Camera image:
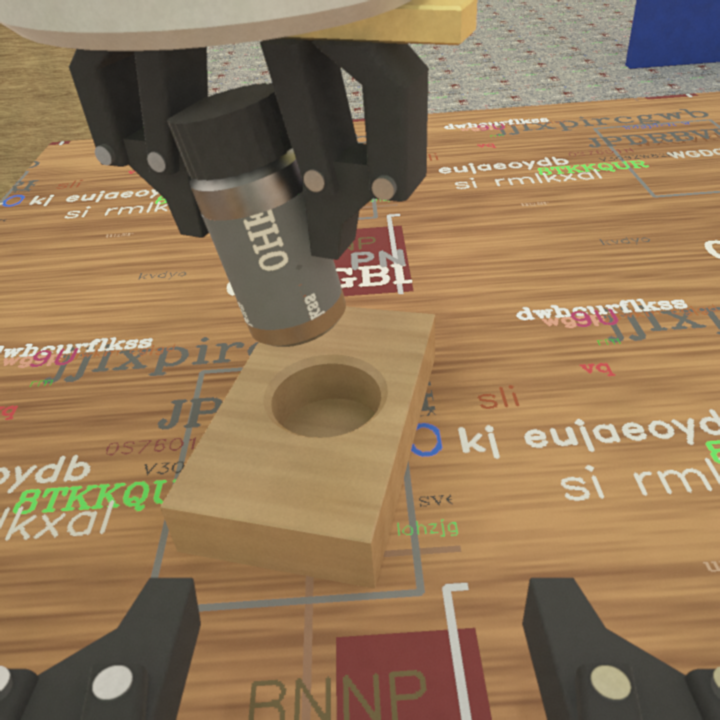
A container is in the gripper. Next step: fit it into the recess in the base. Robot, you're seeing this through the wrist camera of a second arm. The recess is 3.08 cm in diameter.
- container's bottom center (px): (300, 322)
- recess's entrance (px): (325, 393)
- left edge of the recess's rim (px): (270, 400)
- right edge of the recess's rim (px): (380, 385)
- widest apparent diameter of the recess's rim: 111 px
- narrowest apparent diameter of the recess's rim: 73 px
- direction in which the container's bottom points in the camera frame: [0.24, 0.80, 0.56]
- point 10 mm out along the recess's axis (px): (321, 365)
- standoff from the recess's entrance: 24 mm
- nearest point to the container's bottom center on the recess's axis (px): (316, 324)
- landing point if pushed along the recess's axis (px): (310, 391)

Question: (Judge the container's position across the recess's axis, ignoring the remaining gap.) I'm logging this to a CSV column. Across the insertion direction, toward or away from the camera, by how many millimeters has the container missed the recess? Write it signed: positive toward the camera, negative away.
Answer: -2

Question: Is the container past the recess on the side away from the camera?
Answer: Yes

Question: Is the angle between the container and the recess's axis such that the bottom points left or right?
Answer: right

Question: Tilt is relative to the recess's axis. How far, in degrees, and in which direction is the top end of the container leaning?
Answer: 10° to the left

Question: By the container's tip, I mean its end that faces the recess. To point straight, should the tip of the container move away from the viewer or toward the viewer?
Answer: away

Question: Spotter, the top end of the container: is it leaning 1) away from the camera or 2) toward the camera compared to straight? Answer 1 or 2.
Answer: 1
